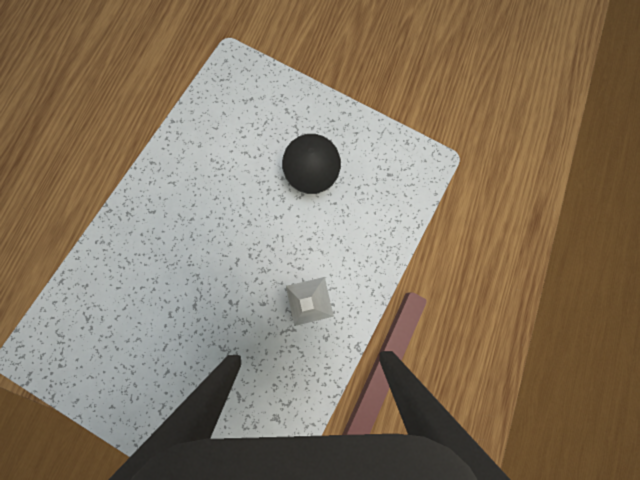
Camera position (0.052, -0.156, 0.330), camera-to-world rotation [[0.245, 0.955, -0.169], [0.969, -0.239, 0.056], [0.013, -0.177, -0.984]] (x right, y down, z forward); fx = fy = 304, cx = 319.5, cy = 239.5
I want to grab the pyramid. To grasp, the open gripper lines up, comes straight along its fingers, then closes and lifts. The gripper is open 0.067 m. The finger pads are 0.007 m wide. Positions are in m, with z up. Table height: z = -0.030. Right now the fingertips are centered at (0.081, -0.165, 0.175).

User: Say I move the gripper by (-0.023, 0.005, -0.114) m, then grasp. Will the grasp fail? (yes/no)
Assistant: no
